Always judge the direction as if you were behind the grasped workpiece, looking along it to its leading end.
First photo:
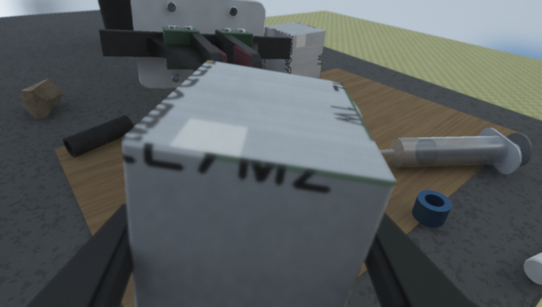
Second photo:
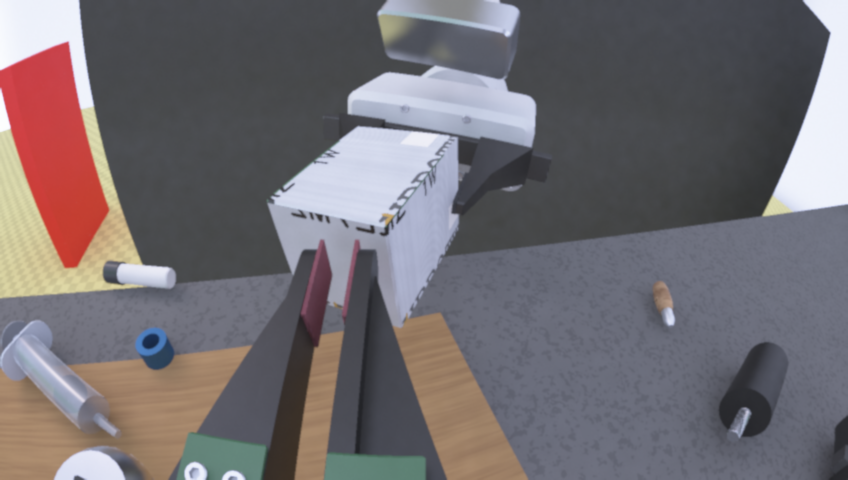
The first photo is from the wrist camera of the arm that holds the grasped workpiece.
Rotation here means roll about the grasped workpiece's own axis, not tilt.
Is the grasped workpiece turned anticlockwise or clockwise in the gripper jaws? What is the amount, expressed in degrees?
clockwise, 7 degrees
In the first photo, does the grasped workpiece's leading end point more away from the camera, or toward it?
away
